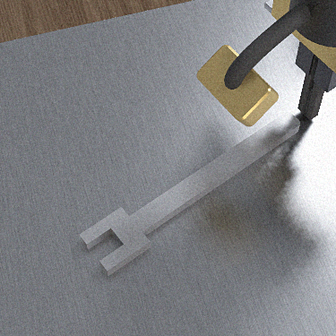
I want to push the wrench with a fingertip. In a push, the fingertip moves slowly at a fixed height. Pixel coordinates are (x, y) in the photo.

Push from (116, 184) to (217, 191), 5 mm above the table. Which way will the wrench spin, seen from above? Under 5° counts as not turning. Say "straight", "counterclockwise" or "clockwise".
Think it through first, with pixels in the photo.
In the photo, it goes mostly right.
The center of mass is at (190, 190).
The push's line passes through the center of mass.
Pushing right, through the center of mass, slides it with almost no turn.
Answer: straight
